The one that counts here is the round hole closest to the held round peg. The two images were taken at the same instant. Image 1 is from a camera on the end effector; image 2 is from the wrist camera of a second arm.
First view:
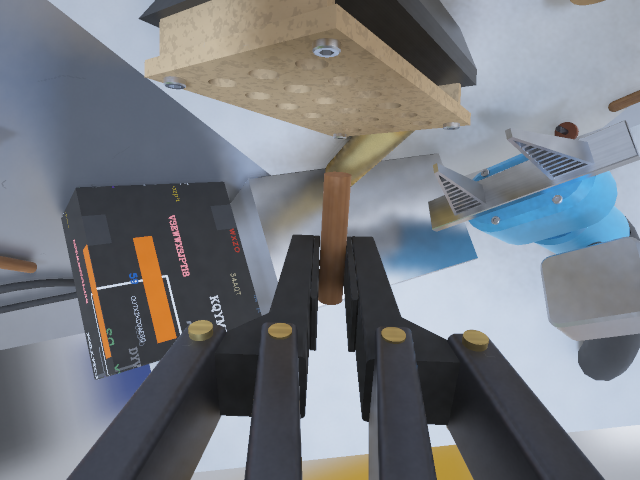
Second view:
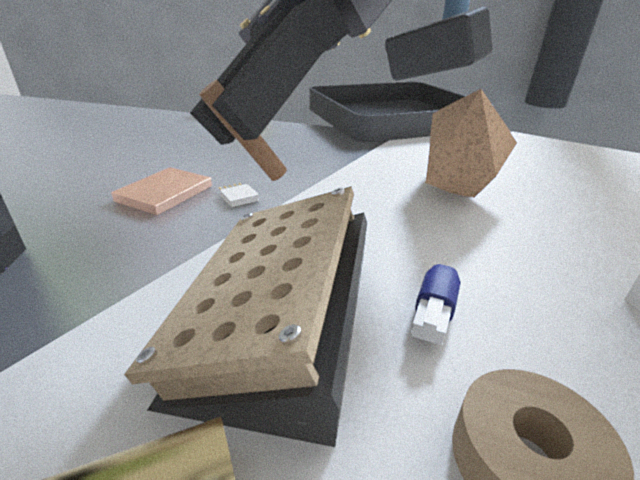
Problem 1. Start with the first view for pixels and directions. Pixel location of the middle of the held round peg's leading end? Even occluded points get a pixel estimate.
(337, 174)

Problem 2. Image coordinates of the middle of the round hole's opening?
(342, 81)

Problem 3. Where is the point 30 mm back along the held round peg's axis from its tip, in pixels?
(331, 273)

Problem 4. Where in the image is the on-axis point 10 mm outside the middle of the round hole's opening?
(341, 119)

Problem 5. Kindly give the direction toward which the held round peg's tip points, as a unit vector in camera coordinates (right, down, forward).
[0.04, -0.94, -0.34]

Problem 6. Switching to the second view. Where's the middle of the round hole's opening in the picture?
(309, 223)

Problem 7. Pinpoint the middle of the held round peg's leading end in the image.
(279, 174)

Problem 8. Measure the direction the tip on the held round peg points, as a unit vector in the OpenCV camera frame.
[0.54, 0.63, 0.56]

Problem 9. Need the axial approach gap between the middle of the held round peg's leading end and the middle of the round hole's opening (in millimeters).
24.2 mm

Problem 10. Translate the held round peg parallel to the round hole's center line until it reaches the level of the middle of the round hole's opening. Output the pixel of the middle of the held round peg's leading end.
(302, 227)

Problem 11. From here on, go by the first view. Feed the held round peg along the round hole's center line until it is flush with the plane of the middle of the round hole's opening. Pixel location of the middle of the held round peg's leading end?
(340, 85)

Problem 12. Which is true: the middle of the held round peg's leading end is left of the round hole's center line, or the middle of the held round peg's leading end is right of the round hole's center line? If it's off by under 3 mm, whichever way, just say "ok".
ok

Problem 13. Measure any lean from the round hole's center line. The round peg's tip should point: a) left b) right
a

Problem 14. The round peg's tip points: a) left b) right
b

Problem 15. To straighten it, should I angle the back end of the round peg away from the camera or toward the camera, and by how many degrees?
Toward the camera, 17 degrees

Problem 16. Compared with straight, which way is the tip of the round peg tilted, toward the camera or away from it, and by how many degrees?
Toward the camera, 17°

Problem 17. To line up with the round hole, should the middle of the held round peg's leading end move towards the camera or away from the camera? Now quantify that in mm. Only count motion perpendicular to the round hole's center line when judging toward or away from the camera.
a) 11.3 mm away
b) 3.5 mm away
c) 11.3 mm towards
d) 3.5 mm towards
d

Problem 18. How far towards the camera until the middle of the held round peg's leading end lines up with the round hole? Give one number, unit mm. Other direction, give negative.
3.5
